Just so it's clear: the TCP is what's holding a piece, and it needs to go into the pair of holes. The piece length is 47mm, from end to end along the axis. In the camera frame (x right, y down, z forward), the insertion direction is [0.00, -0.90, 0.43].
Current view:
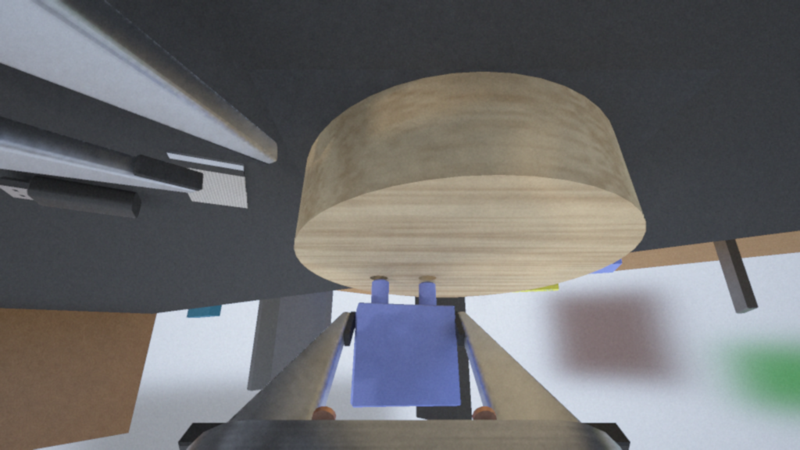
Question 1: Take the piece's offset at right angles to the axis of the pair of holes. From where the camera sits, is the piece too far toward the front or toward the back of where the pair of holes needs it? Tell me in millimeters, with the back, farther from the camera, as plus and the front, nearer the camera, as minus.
+4 mm
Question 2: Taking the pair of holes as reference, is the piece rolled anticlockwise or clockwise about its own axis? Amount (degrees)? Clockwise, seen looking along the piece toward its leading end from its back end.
11° clockwise
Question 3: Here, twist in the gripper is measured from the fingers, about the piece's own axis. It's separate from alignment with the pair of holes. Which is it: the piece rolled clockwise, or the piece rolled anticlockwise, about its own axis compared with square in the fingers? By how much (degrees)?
11° clockwise
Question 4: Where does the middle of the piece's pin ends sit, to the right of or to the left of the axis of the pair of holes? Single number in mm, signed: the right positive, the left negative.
0
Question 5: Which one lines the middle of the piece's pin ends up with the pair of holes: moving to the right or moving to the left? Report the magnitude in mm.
0 mm
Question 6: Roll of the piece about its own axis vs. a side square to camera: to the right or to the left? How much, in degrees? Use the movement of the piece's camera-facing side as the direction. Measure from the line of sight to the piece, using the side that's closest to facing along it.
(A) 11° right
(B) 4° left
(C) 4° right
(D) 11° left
A
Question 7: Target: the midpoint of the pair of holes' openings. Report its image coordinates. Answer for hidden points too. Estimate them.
(403, 278)
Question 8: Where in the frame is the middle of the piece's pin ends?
(404, 282)
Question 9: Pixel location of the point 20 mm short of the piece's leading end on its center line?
(404, 330)
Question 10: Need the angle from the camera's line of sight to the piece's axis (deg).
75
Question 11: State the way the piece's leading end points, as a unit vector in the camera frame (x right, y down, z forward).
[0.00, -0.90, 0.43]
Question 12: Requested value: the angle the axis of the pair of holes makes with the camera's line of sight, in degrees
74
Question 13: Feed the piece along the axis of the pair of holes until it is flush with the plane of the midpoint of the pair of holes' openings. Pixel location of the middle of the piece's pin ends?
(404, 280)
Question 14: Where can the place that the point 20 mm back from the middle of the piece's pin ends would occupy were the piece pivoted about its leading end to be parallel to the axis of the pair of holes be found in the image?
(404, 330)
